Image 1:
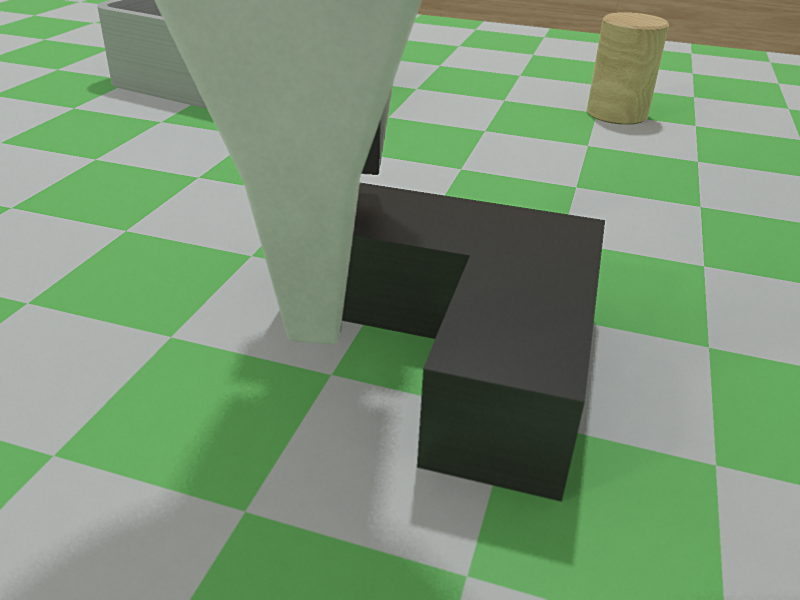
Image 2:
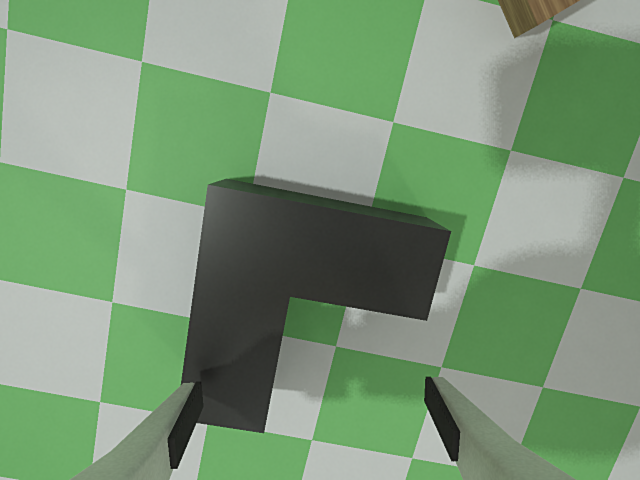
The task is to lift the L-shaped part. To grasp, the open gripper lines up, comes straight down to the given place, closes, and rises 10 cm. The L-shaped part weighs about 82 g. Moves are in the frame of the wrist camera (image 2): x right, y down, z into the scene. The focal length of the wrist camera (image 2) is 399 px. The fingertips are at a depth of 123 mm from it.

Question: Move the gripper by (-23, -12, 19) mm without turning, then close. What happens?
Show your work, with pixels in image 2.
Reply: Open fingertips: (152, 339) and (345, 335)
Their height above the table: 11 mm
Way in: clear.
The fingers overlap it by 15 mm from their tips.
Width at the pads: 30 mm
Once gripped, the pads press on it about 10° from head-on.
Weight: about 82 g
Center of mass: (286, 285), 26 mm horizontally from the middle of where it's gripped
The pads can hold that.
Answer: It's held firmly, and lifts cleanly.

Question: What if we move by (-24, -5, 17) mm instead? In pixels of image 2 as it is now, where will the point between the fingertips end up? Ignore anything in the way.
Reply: (246, 356)
